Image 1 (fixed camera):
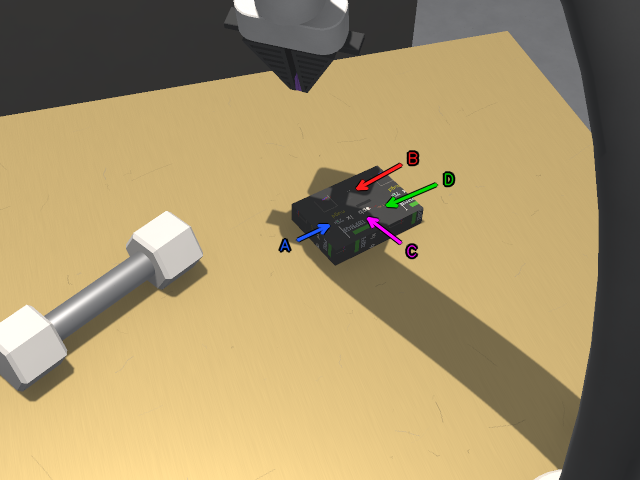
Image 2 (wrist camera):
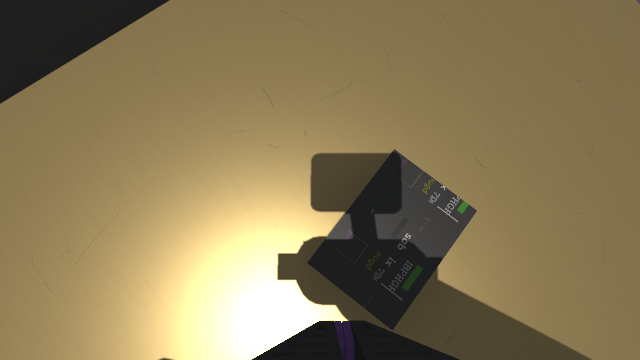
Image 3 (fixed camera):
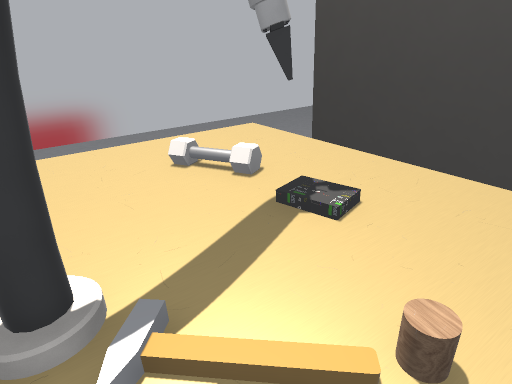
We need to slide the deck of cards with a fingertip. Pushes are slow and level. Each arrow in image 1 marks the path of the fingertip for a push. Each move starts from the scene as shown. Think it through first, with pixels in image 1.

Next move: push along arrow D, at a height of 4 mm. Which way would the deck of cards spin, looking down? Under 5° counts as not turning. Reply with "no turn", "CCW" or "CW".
Center of mass: (357, 213)
Path: (435, 184) to (387, 205)
The line of the push goes through the center of mass.
That leaves almost no lever to turn it.
Answer: no turn

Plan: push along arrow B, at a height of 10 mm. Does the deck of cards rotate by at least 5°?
Center of mass: (357, 213)
Path: (400, 165) to (357, 188)
Looking along the push, its line passes 24 mm right of the center of mass.
Pushing on the right turns it counterclockwise.
Answer: Yes.
